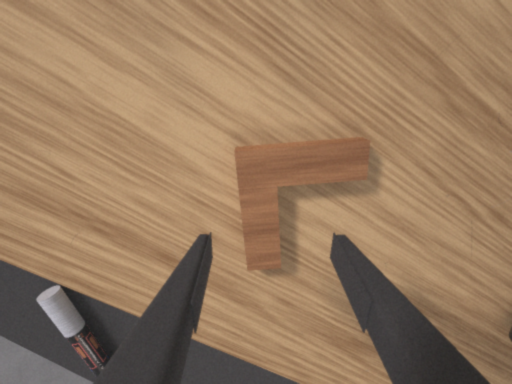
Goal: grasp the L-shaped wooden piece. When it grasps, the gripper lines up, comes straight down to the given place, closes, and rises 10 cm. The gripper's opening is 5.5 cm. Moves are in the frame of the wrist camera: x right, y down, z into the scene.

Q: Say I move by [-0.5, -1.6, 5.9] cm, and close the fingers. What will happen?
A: It's held firmly, and lifts cleanly.

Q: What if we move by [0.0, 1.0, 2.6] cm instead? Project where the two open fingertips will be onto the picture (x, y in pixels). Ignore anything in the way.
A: [219, 253] and [318, 254]

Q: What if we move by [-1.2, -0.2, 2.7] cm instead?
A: [198, 232] and [295, 232]

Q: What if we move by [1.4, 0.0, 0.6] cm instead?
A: [244, 242] and [357, 242]

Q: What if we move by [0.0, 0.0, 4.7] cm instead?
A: [224, 230] and [310, 230]

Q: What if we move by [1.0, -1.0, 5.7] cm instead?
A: [241, 212] and [322, 213]

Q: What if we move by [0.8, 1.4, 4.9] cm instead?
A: [237, 250] and [322, 250]

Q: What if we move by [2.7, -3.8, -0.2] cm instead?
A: [272, 162] and [392, 163]

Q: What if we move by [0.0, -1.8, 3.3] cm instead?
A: [221, 202] and [315, 202]
